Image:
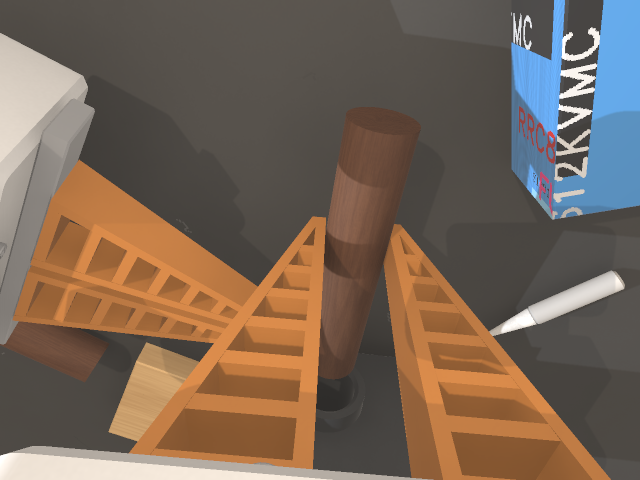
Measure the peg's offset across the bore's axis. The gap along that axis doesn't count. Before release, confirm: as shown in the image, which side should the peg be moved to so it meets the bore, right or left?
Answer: Right
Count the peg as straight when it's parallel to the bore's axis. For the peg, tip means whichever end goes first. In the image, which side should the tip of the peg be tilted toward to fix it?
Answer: Right
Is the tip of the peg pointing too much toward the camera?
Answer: No
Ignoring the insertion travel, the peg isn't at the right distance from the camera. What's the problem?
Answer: It's too far from the camera.
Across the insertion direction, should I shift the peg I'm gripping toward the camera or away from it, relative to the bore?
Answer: I should shift it toward the camera.
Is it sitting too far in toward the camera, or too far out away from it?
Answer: Too far out away from it
